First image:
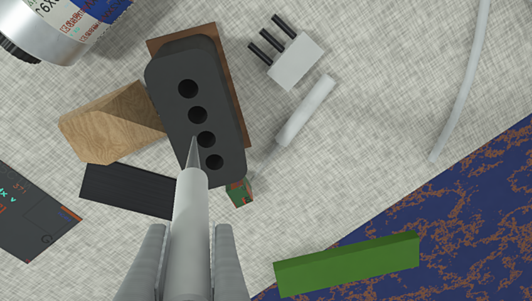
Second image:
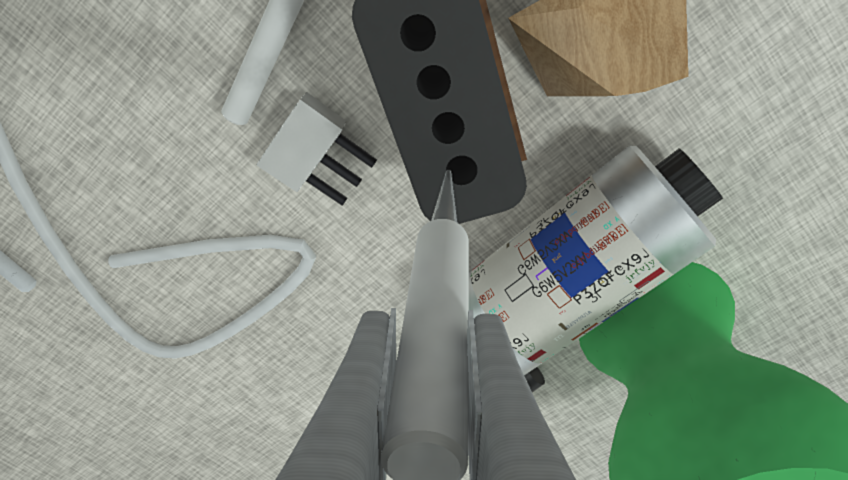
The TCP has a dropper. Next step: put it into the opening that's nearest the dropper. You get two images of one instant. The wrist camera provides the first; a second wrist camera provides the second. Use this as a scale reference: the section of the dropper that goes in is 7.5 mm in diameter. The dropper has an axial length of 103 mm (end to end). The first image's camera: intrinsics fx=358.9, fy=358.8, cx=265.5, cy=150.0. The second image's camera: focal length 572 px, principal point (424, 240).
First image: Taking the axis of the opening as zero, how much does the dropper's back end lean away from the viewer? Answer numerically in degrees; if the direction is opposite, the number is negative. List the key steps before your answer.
If it were straight, the dropper would be seen about 25° from end-on
It's seen about 24° from end-on
Its back end leans 25 - 24 = 1° toward the viewer, so its tip points away from the viewer
Answer: -1

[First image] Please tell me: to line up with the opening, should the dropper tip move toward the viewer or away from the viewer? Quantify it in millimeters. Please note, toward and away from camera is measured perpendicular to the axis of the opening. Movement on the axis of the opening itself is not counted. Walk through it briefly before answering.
The first image: tip at (194, 137), opening at (197, 115)
The second image: tip at (448, 172), opening at (448, 128)
Let g be the gap along the axis, d the offset away from the first image's camera, and s the offset to the right in the first image
s ≈ -0.1 mm
In the first image it looks 10.9 mm out along the axis: 0.36 g + 0.93 d = 10.9
In the second image it looks 12.6 mm out along the axis: 0.3 g - 0.94 d - 0.17 s = 12.6
Solving: g = 35.5 mm, d = -2.0 mm
Answer: away, 2.0 mm

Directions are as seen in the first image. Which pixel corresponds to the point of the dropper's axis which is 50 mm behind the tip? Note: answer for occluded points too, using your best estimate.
(192, 192)

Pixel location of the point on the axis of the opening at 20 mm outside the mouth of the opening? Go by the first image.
(195, 128)

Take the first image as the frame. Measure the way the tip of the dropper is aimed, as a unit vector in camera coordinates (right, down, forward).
[-0.16, -0.44, 0.88]

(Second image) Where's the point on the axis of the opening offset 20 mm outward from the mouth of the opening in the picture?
(448, 147)

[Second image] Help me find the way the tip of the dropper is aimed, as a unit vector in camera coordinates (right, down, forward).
[0.07, -0.48, 0.87]

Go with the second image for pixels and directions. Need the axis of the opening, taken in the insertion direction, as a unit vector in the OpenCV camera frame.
[0.03, -0.48, 0.88]

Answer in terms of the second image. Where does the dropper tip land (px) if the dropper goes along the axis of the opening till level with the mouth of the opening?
(447, 133)

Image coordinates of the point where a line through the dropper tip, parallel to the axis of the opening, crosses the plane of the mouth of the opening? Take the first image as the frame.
(197, 111)
